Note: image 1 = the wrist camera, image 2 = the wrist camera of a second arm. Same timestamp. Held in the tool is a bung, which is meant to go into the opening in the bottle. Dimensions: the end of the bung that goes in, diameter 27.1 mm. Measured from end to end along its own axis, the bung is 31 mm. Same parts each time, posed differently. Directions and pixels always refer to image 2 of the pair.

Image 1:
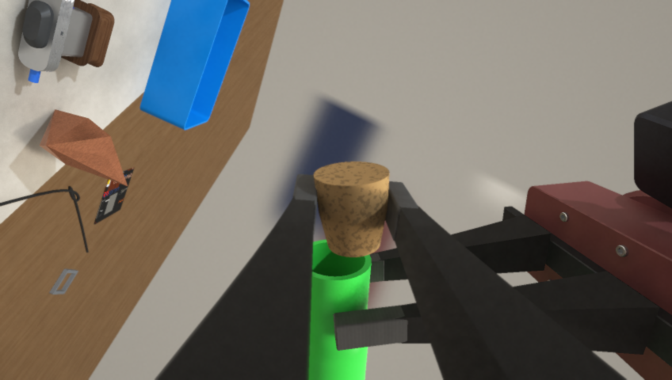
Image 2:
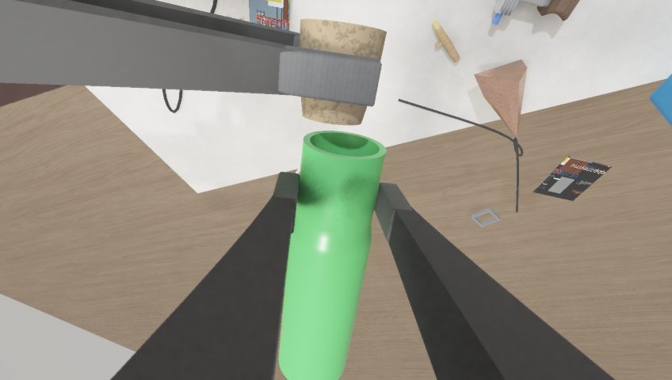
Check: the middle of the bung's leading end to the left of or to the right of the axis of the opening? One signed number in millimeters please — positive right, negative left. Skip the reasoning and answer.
-6.1
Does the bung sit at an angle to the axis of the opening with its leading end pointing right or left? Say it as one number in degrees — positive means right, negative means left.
0
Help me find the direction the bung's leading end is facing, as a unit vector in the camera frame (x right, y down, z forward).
[-0.13, 0.93, 0.35]

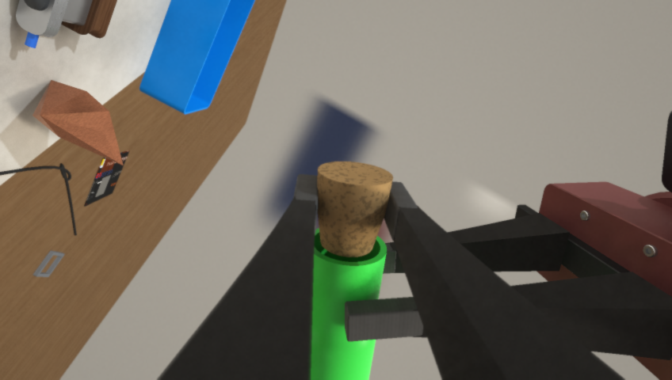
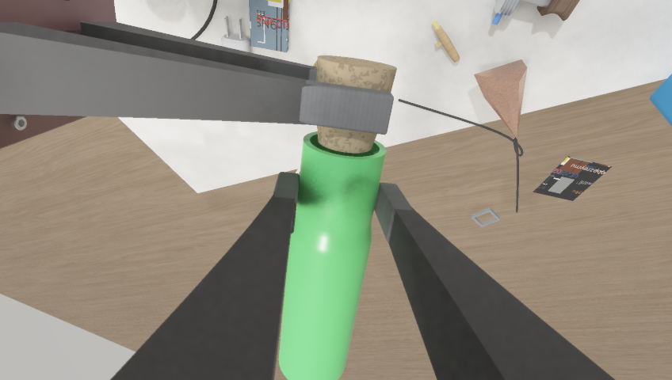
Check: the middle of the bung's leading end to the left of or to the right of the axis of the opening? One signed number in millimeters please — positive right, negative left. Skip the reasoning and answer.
0.0
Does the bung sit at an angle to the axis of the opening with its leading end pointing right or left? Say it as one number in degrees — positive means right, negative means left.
0
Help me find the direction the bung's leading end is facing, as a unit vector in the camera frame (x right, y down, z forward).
[-0.13, 0.89, 0.43]
